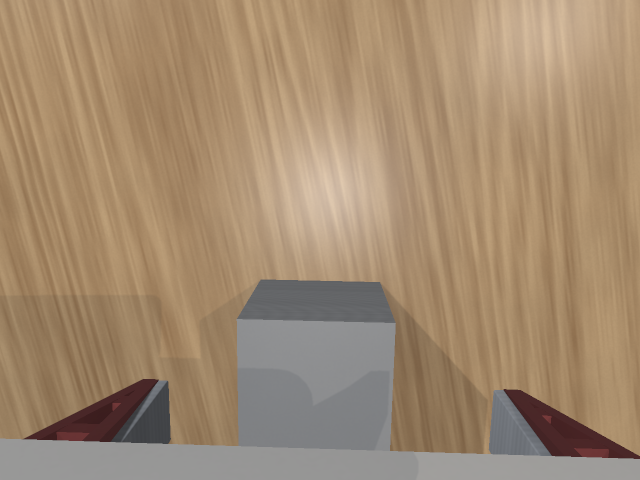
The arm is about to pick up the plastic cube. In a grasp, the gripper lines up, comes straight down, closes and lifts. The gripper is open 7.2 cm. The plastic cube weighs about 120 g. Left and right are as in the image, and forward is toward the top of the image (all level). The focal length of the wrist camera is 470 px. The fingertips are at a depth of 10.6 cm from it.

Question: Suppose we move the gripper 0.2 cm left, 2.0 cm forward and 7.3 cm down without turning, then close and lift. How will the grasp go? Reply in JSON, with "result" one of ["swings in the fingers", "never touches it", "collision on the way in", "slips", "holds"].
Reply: {"result": "never touches it"}

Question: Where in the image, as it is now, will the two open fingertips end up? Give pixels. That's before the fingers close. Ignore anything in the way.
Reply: [229, 257] and [423, 262]

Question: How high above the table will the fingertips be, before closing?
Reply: 2.5 cm
